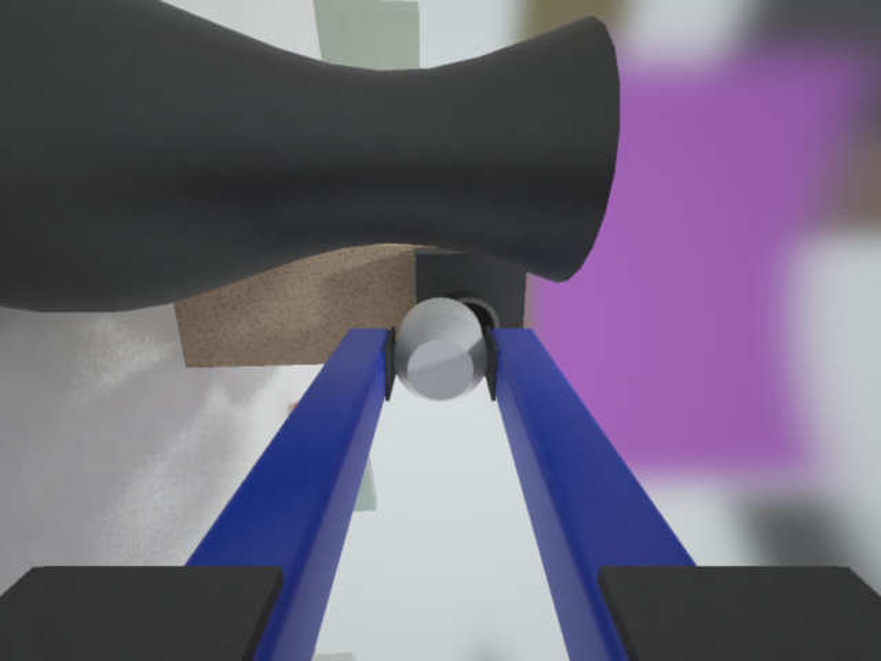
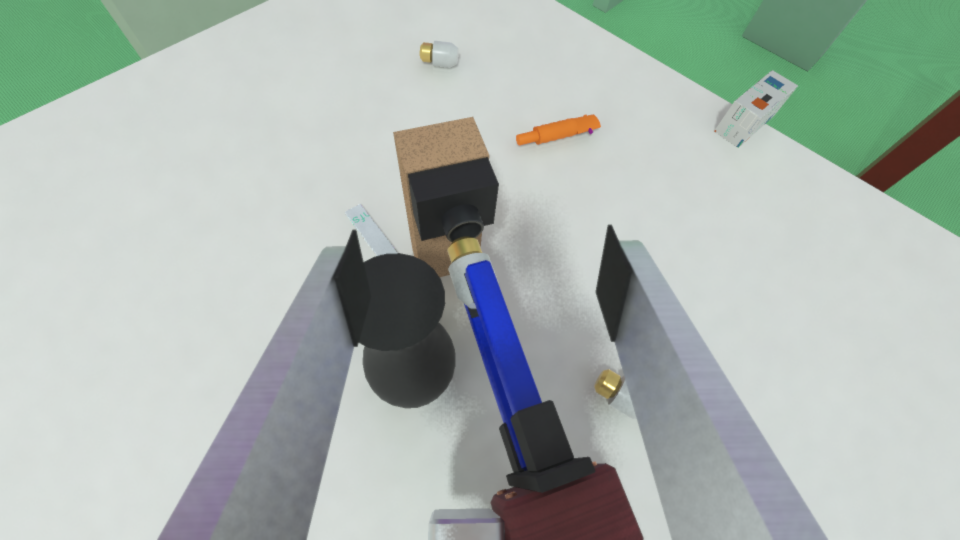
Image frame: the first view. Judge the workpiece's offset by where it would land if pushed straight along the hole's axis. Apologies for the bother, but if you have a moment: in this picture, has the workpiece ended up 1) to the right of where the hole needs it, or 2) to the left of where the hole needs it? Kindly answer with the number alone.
2

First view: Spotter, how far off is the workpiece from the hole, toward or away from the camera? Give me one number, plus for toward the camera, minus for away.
+5 mm

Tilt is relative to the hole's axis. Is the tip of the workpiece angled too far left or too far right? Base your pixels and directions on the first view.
Too far right

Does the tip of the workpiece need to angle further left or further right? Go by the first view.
Further left

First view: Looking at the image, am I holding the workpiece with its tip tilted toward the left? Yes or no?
No
